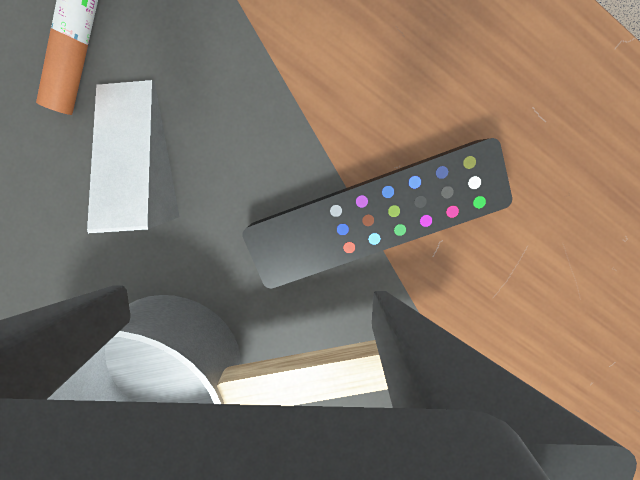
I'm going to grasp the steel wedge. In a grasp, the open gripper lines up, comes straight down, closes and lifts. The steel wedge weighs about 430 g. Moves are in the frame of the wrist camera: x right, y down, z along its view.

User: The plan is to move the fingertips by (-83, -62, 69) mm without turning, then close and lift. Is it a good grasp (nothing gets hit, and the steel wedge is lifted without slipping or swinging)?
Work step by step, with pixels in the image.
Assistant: Open fingertips: (60, 174) and (213, 177)
Their height above the table: 13 mm
Way in: clear.
The fingers overlap it by 17 mm from their tips.
Width at the pads: 33 mm
Once gripped, the pads press on it head-on.
Weight: about 430 g
Center of mass: (133, 174), 1 mm horizontally from the middle of where it's gripped
The pads can hold that.
Answer: Yes

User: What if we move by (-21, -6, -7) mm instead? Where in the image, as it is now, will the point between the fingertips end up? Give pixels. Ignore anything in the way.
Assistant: (184, 292)

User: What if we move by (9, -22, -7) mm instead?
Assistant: (269, 247)

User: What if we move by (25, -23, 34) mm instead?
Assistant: (318, 242)

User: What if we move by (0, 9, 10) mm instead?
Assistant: (255, 322)
